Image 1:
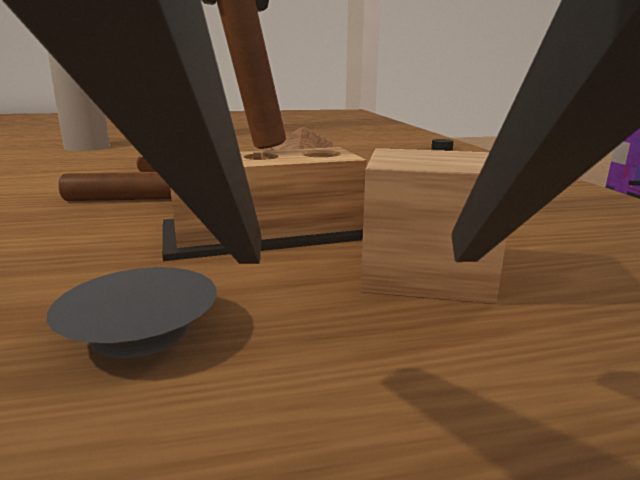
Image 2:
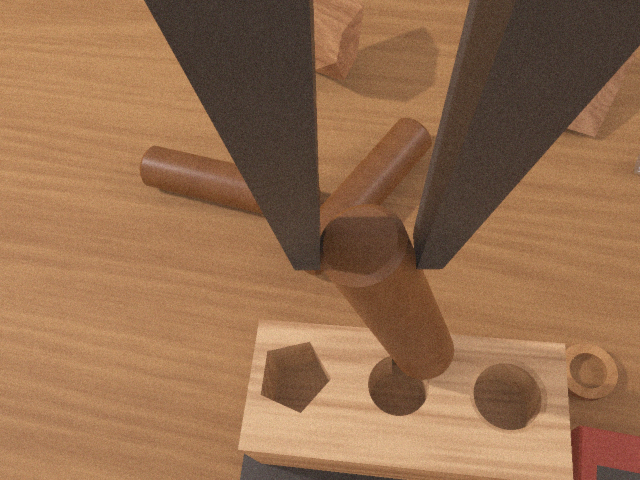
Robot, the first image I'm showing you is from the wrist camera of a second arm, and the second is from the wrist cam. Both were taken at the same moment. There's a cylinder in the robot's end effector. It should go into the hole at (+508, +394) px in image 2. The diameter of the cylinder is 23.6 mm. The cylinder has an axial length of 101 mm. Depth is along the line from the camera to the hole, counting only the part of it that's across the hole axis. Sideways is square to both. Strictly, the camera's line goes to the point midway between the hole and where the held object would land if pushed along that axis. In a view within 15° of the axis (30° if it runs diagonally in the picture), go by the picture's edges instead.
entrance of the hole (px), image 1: [320, 153]
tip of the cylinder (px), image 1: [270, 144]
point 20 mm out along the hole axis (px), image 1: [320, 124]
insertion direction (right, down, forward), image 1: [-0.01, 0.94, 0.35]
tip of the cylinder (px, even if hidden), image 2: [424, 351]
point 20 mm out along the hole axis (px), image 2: [517, 383]
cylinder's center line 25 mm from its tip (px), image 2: [413, 331]
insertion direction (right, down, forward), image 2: [0.10, 0.44, 0.89]
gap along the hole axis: 5.7 mm
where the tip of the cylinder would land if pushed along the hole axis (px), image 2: [423, 355]
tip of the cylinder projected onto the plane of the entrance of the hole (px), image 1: [270, 152]
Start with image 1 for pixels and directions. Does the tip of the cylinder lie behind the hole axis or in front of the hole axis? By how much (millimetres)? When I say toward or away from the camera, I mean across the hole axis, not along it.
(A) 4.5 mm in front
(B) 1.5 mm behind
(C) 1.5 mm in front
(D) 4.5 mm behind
D
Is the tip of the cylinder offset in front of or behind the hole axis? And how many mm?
4.5 mm behind
